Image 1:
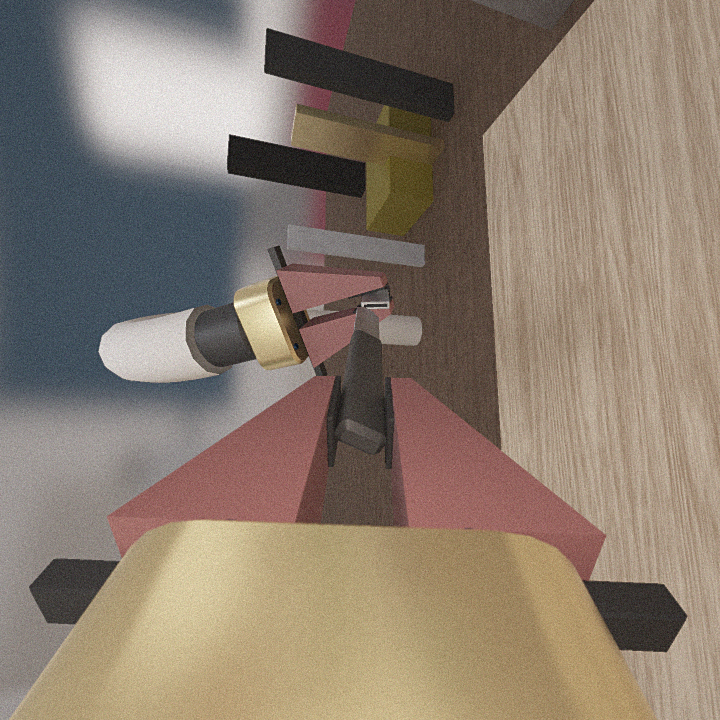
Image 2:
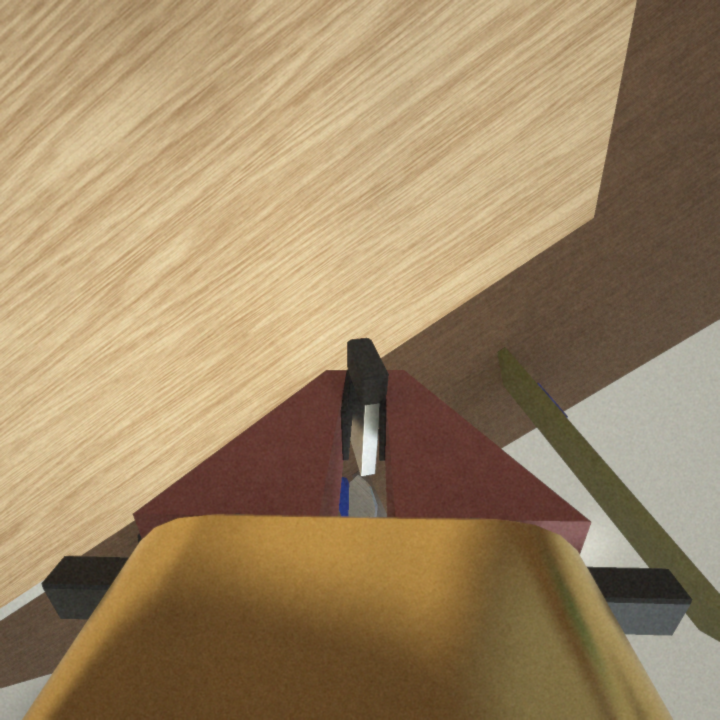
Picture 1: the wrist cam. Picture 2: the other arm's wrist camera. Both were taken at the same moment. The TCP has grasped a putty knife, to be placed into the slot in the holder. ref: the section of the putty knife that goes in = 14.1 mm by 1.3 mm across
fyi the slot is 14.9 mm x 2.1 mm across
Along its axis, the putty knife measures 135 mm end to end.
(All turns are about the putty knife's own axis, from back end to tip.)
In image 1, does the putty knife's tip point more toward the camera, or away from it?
away
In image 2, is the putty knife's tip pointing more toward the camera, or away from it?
toward
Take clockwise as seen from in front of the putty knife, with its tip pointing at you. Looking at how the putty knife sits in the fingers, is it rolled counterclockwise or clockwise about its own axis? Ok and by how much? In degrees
counterclockwise, 26°
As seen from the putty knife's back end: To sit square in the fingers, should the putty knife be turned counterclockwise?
yes
